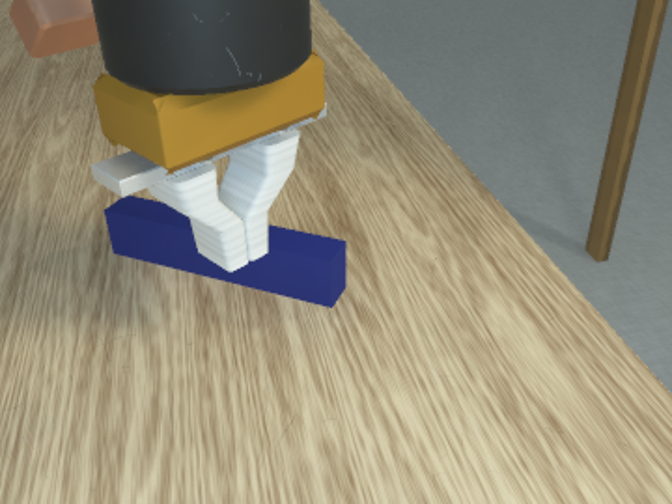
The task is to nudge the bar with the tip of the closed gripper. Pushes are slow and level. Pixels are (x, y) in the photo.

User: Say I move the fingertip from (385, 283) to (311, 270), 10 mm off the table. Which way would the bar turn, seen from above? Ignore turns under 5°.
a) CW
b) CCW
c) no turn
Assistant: c
